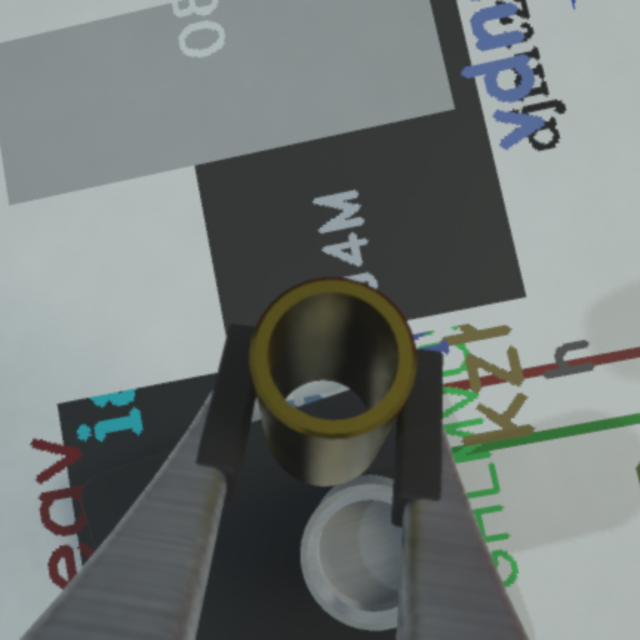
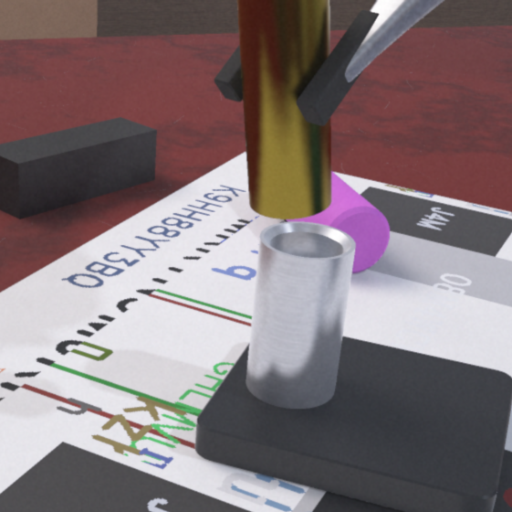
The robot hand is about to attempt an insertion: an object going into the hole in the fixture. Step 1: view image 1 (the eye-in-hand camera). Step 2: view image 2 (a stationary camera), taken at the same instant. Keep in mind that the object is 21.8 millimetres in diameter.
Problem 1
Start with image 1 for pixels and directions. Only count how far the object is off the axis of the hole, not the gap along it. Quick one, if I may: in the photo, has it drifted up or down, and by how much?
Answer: Up, 26 mm

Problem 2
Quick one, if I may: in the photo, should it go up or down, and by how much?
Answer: Down, 26 mm

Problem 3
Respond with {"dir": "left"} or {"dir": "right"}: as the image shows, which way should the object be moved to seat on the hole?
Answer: {"dir": "right"}

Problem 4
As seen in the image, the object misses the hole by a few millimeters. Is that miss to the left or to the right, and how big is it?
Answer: To the left, 8 mm

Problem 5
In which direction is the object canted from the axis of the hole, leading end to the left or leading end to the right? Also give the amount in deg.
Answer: Left, 3.5 degrees

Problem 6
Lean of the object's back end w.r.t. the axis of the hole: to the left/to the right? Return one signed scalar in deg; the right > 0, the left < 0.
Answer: +3.5

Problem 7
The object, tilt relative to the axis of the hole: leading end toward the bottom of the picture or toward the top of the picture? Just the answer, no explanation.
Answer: Down

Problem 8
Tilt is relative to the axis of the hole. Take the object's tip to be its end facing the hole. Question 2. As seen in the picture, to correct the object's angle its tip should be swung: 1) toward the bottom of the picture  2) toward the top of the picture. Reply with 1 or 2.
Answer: 2
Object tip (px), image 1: [323, 426]
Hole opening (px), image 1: [371, 556]
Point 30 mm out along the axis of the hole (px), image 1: [373, 576]
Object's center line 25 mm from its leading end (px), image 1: [326, 401]
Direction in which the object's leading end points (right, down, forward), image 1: [0.07, 0.29, 0.95]
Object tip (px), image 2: [290, 200]
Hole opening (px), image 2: [307, 239]
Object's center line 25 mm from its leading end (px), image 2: [287, 109]
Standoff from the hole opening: 21 mm
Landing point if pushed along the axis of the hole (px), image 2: [282, 274]
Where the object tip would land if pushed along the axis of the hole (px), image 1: [327, 427]
